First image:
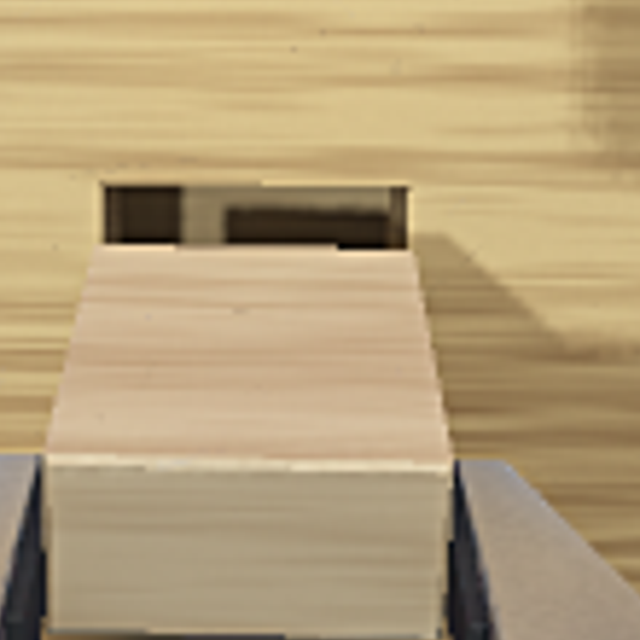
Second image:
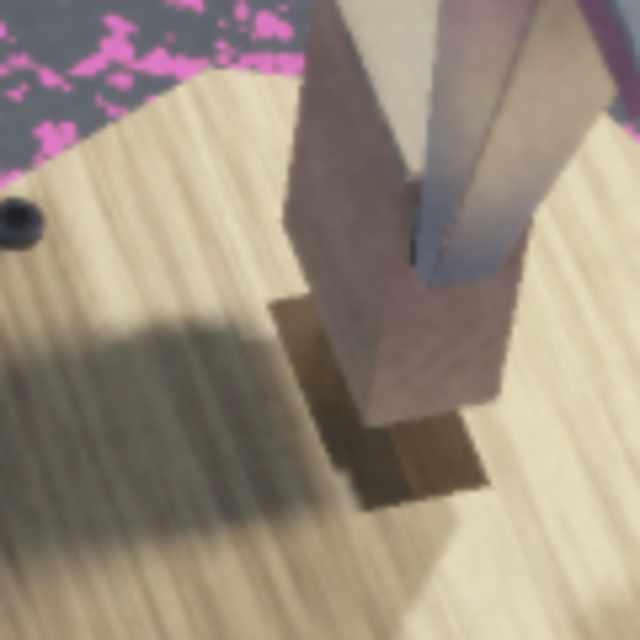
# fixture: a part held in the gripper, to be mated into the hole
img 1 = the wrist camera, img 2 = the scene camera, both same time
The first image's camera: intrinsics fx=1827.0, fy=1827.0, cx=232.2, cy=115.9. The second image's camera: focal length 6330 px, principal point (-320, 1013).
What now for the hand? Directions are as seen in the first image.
It's lined up and straight, so slide it straight in.
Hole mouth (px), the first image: (253, 259)
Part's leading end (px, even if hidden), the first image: (252, 318)
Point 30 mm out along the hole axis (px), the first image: (251, 421)
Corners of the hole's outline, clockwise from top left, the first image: (100, 182), (408, 186), (402, 335), (102, 330)
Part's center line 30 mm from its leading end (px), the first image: (247, 510)
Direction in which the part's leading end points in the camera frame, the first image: [0.02, -0.31, 0.95]
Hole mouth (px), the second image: (377, 393)
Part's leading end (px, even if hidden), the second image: (387, 314)
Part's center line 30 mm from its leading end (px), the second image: (424, 96)
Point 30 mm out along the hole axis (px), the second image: (414, 183)
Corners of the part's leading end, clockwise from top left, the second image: (286, 229), (407, 205), (491, 402), (368, 426)
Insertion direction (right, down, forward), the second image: [-0.02, 0.55, 0.83]
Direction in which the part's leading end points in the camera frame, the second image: [-0.01, 0.55, 0.83]
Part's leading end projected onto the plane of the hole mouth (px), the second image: (374, 393)
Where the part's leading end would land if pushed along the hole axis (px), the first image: (253, 263)
